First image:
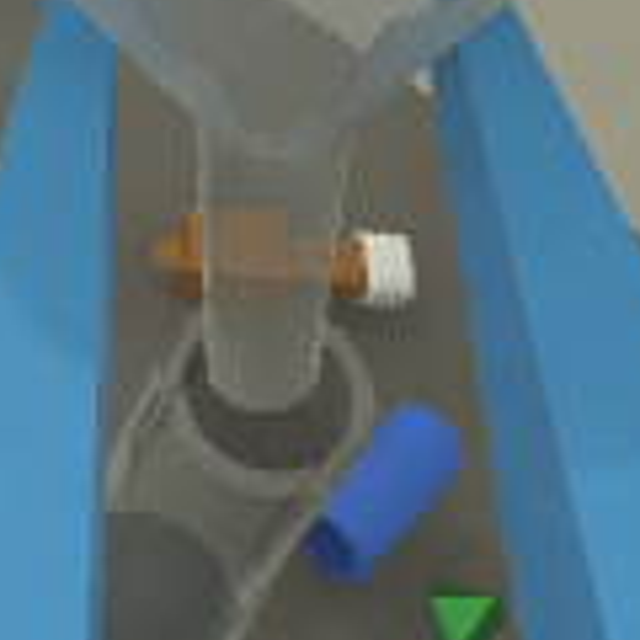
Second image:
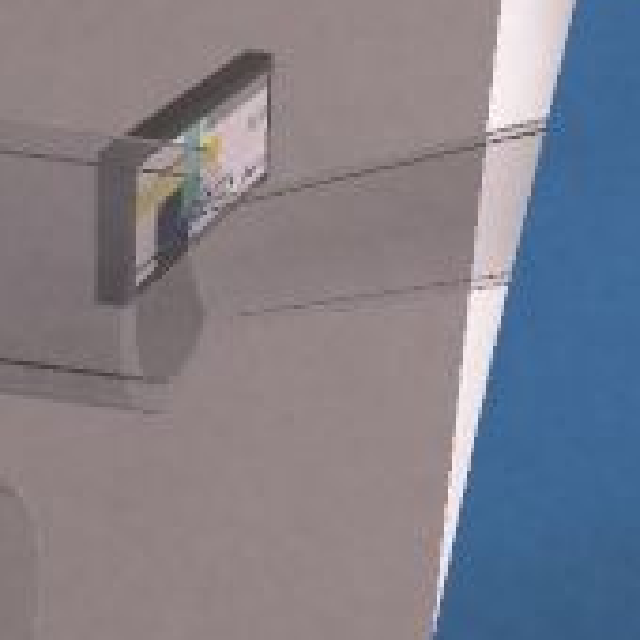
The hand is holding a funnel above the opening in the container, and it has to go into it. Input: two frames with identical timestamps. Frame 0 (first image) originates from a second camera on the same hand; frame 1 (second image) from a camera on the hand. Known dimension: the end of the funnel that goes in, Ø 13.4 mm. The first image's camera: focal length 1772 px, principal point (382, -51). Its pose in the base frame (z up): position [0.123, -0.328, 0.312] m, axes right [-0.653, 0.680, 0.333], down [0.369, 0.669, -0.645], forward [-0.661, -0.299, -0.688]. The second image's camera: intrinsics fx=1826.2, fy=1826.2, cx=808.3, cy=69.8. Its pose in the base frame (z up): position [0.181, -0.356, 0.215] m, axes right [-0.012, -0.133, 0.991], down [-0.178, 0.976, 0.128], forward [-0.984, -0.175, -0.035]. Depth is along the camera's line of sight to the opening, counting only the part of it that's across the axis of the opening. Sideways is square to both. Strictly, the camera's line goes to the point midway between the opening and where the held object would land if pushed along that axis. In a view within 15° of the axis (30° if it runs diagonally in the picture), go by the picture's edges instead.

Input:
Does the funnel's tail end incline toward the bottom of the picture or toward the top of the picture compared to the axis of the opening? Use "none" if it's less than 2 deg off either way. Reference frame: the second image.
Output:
Up

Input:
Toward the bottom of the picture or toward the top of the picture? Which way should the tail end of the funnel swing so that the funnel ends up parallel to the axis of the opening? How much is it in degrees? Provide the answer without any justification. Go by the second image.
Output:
Down, 18 deg

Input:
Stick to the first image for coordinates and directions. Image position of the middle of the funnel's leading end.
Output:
(262, 367)

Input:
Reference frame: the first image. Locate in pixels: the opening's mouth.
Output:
(269, 390)

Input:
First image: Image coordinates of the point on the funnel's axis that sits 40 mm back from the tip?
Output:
(278, 46)

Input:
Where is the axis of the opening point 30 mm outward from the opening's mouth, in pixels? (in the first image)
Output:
(370, 225)

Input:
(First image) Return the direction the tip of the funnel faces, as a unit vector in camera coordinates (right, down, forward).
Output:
[-0.07, 0.81, 0.59]

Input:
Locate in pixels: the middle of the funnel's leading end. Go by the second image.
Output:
(215, 264)

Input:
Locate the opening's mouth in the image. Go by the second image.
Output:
(179, 279)

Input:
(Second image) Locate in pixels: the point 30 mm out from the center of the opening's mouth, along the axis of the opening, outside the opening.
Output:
(543, 328)

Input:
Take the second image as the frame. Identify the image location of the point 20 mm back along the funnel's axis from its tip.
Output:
(456, 216)

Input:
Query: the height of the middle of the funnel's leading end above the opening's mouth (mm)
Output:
2.9 mm

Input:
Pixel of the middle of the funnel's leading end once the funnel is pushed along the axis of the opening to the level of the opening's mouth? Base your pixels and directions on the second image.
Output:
(180, 259)

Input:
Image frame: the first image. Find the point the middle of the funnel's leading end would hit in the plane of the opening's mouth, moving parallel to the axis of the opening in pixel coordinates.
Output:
(254, 381)
